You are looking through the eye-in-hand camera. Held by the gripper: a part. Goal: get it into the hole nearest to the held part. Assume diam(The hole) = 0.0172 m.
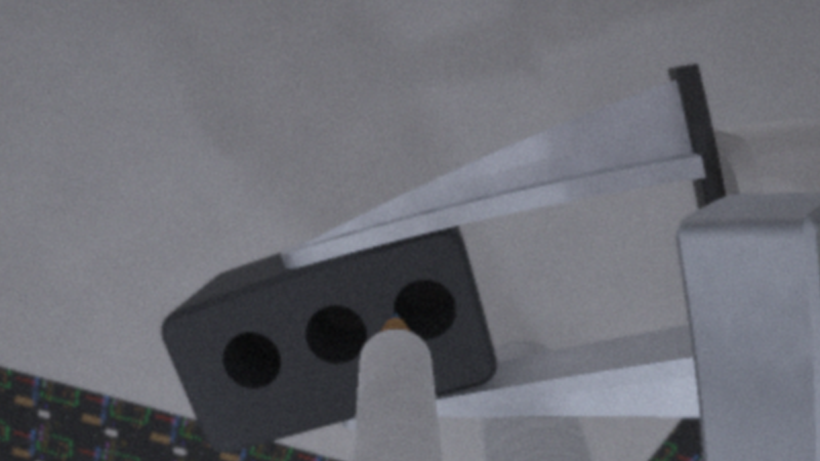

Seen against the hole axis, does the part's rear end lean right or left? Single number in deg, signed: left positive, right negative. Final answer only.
-2.6
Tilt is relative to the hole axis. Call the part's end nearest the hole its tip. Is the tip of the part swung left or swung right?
It's swung left.
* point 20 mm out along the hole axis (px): [425, 329]
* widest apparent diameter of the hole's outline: 63 px
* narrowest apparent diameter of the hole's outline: 60 px
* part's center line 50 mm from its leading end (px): [396, 410]
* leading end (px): [394, 316]
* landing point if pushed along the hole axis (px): [395, 308]
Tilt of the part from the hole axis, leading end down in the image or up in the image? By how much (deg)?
up, 7.5°
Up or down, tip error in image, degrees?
Up 7.5°
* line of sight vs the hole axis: 14.3°
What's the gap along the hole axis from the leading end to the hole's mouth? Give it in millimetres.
Unclear when looking along the axis: probably 5 to 26 mm. A side view would help.
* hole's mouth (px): [424, 309]
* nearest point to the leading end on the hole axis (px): [424, 317]
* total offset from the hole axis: 7.9 mm
